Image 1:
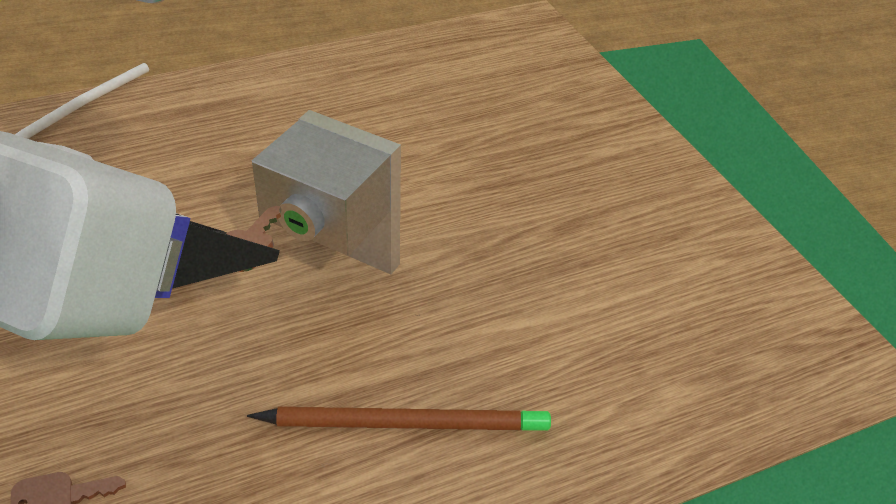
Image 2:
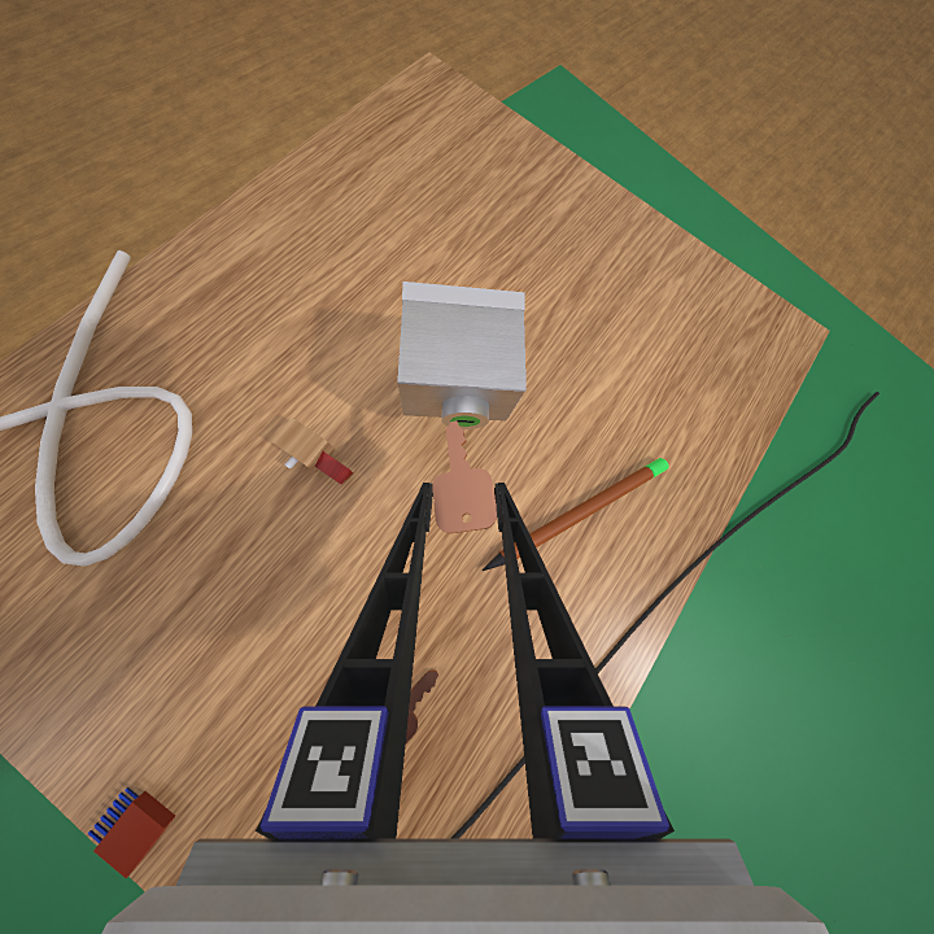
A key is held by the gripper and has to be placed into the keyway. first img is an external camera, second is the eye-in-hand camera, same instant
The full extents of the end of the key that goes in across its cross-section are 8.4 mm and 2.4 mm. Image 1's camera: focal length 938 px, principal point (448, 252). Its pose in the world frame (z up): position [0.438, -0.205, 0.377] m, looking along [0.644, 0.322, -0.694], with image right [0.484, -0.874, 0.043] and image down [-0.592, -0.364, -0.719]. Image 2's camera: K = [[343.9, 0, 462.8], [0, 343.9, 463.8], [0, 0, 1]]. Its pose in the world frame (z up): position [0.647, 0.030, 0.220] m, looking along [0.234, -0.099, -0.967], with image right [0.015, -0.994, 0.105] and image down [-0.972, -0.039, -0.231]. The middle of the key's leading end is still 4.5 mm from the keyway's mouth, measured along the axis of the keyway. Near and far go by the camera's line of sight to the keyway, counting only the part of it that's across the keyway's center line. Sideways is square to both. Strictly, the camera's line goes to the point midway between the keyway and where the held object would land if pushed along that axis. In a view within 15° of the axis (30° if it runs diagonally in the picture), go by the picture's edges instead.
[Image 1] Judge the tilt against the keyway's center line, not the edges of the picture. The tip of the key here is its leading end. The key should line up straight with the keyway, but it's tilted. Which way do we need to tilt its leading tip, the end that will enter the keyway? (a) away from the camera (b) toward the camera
b
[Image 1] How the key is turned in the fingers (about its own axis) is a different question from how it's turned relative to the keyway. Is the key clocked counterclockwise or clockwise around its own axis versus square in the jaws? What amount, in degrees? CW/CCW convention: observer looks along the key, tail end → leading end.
Counterclockwise, 4.9°
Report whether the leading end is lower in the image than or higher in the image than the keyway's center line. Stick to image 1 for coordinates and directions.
Higher
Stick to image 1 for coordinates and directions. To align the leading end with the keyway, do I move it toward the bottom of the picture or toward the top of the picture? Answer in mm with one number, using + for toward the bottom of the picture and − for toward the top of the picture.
10.7
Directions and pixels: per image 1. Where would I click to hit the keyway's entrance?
(296, 222)
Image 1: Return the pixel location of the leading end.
(279, 208)
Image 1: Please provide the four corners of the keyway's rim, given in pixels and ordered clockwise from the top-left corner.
(288, 217), (303, 223), (303, 227), (289, 221)
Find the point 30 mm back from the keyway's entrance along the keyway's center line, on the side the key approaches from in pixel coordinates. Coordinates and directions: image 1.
(258, 259)
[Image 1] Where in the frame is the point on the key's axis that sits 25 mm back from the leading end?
(252, 237)
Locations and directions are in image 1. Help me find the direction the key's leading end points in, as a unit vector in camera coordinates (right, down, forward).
[0.36, -0.57, 0.74]
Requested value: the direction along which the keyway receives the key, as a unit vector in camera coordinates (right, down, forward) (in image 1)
[0.48, -0.59, 0.64]
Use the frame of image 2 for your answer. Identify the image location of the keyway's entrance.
(465, 421)
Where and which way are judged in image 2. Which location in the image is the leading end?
(454, 422)
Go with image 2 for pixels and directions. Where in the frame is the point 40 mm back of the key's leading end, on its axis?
(465, 510)
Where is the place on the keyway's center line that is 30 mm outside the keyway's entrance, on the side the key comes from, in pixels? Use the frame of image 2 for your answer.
(464, 483)
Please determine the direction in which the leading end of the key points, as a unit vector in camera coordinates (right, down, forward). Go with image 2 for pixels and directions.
[-0.12, -0.95, 0.30]
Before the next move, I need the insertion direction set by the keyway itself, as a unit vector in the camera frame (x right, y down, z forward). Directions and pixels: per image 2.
[0.02, -0.97, 0.23]
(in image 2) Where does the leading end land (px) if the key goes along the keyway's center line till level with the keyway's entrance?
(454, 412)
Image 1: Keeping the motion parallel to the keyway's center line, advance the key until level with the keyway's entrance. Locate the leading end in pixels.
(284, 202)
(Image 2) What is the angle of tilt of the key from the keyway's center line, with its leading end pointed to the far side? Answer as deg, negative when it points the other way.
4.3
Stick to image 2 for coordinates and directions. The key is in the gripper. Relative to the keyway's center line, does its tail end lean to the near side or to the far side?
Near side
